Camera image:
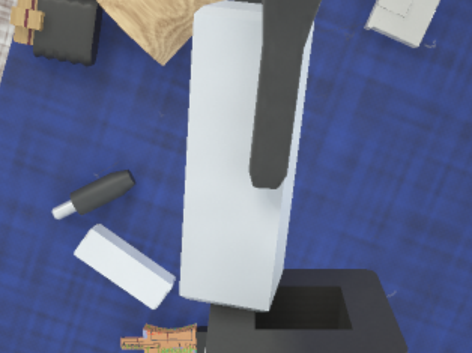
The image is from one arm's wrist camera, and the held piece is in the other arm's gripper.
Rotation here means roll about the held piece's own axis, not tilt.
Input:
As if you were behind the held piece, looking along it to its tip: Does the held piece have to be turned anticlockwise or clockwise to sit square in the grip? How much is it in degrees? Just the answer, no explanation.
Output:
anticlockwise, 21°
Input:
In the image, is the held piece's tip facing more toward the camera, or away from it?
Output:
away
